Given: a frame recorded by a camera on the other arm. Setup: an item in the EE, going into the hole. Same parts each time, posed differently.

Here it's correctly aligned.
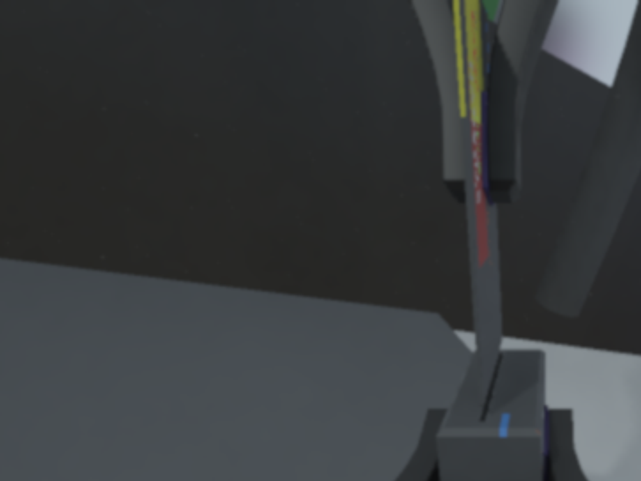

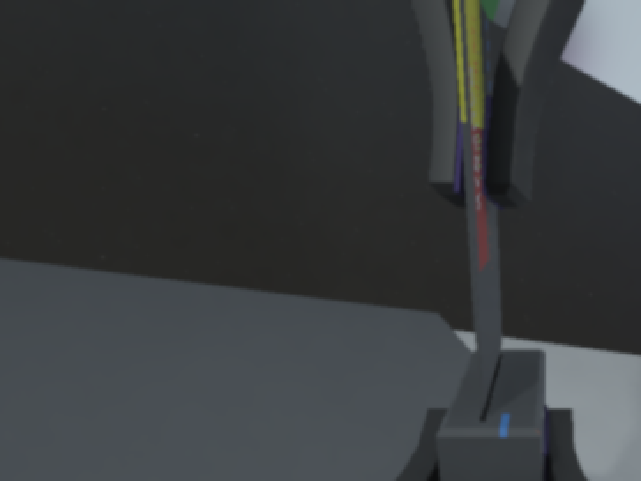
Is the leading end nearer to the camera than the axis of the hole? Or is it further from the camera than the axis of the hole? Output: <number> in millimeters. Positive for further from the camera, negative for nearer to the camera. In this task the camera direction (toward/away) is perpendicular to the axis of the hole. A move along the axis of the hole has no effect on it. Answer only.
+0.1
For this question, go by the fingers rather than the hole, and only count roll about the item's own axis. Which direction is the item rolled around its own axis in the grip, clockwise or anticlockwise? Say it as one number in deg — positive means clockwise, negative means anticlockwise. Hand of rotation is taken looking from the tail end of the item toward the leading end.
-16
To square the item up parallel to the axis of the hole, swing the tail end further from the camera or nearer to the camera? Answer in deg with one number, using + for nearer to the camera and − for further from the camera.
0
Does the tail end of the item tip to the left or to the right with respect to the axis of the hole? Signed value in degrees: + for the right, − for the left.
0
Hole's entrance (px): [493, 381]
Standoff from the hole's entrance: 2.7 mm

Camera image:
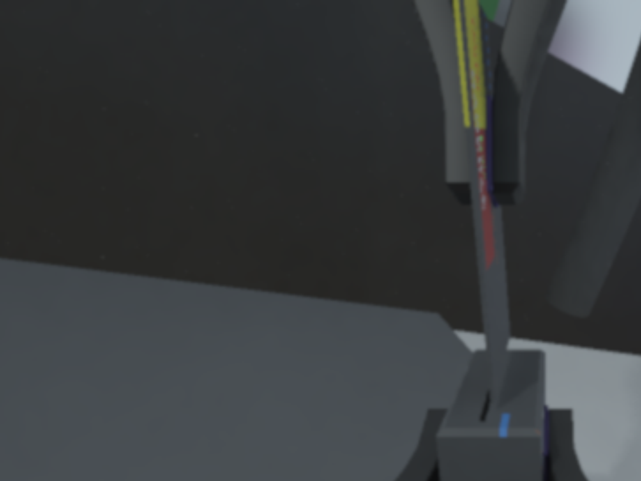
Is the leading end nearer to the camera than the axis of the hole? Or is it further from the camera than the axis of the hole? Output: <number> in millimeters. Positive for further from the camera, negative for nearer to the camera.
+4.8
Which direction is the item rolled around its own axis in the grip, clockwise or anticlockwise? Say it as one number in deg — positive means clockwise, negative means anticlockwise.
-1
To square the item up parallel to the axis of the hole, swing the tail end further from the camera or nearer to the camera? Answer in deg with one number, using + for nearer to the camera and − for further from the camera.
-1
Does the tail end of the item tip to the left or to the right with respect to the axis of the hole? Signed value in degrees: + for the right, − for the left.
-2
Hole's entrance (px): [493, 381]
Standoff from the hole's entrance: 3.0 mm

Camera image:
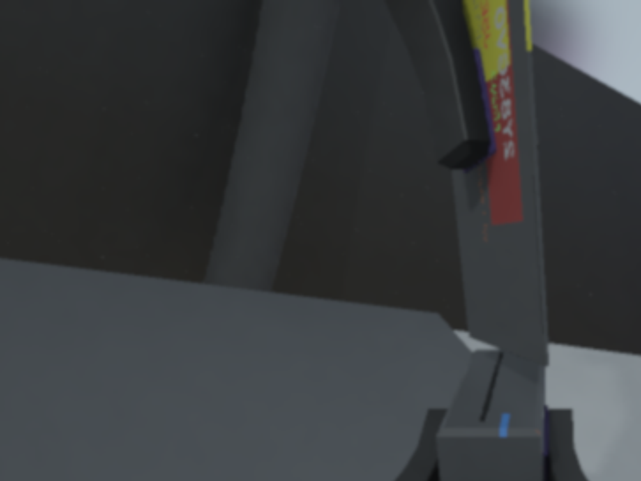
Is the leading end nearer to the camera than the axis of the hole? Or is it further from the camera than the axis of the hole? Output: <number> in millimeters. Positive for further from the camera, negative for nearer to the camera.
-7.8
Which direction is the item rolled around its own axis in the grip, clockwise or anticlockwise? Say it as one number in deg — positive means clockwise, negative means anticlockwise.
+13
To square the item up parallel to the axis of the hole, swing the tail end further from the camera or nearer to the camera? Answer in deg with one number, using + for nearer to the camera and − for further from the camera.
+7
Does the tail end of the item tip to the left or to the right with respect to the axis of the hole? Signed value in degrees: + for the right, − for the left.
-2
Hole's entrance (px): [493, 381]
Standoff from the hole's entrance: 11.5 mm

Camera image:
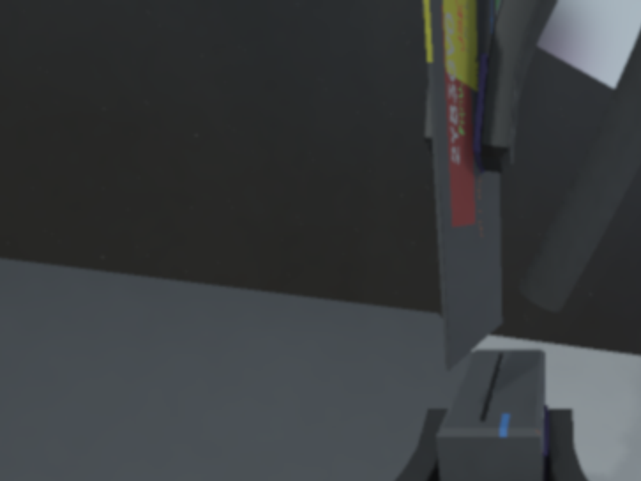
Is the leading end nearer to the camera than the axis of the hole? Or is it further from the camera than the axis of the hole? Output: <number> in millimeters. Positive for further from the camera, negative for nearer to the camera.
-0.7
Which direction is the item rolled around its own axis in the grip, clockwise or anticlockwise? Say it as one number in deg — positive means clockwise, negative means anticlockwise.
+8
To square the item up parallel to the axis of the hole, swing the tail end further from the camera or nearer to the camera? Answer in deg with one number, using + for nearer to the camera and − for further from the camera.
+3
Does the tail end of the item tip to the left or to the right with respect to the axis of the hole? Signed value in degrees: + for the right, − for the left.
+1
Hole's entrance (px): [493, 381]
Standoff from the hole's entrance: 11.3 mm

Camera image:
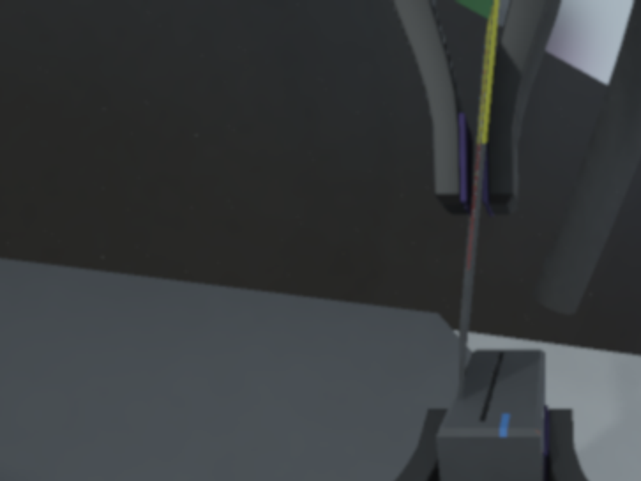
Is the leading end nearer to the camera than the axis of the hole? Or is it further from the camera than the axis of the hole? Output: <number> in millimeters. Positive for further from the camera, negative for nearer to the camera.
+13.9
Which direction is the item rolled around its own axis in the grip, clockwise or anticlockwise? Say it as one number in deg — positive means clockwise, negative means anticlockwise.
-9
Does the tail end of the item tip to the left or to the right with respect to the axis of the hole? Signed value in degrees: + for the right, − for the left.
+9
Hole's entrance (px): [493, 381]
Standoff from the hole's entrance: 0.5 mm

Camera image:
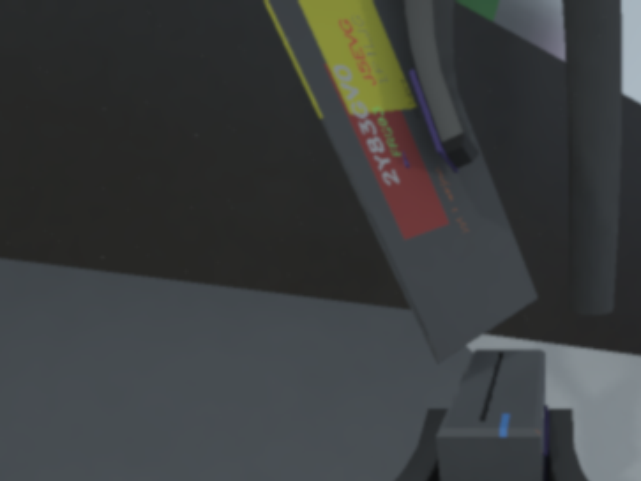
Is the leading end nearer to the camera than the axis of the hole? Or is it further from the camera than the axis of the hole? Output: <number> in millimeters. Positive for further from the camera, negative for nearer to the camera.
+13.7
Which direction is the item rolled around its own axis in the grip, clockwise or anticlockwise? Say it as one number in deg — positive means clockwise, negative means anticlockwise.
+28
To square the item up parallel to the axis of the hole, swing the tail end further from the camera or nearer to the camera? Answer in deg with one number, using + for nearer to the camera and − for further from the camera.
+6
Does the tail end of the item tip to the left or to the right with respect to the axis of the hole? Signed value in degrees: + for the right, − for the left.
-21
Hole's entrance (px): [493, 381]
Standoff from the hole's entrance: 11.9 mm

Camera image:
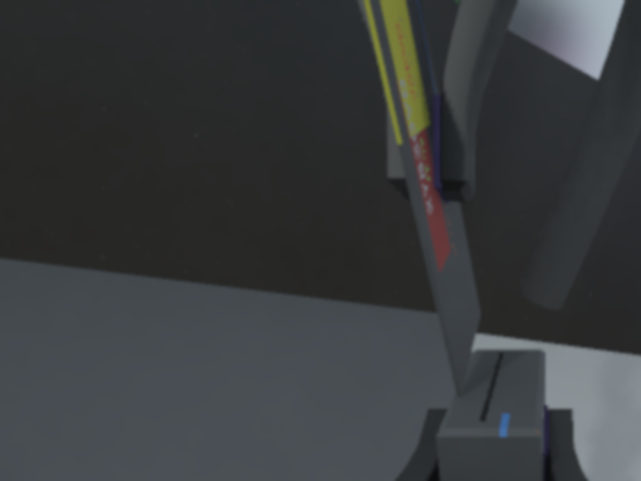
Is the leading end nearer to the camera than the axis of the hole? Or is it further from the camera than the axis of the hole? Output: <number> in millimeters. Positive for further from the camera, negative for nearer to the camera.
+15.2
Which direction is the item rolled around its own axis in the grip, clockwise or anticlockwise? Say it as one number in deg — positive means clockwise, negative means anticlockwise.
-1
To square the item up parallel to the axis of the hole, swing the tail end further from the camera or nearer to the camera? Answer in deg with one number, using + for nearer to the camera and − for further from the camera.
-8
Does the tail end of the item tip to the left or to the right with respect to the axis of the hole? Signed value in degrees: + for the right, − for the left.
-7
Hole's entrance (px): [493, 381]
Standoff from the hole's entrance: 4.4 mm
